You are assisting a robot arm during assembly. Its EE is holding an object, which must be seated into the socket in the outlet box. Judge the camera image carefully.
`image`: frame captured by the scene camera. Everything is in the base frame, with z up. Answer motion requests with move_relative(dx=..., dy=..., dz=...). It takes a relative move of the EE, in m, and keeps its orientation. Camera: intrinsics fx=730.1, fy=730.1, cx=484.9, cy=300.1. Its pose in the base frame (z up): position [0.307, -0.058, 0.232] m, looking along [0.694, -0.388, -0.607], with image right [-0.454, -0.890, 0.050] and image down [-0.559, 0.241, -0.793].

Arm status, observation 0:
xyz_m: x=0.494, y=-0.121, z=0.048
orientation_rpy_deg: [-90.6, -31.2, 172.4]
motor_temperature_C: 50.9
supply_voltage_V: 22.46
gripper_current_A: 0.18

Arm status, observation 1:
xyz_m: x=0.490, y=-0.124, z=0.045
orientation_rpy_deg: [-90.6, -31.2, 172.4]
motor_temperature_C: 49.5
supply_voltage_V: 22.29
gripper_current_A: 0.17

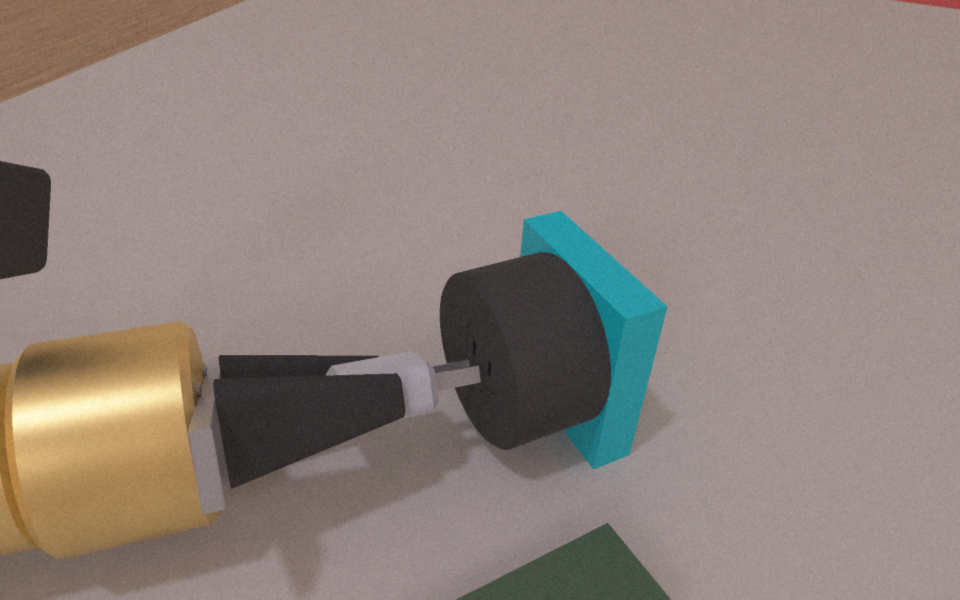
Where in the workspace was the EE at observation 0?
x=0.494, y=-0.121, z=0.048
